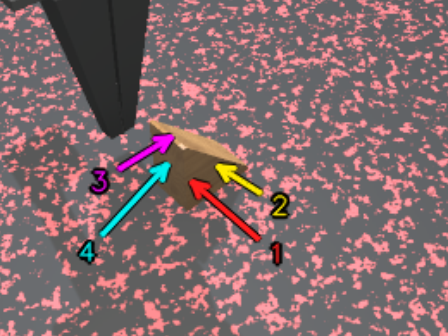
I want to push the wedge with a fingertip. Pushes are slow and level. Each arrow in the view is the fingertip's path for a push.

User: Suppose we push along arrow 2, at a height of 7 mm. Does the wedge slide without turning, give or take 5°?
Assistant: No
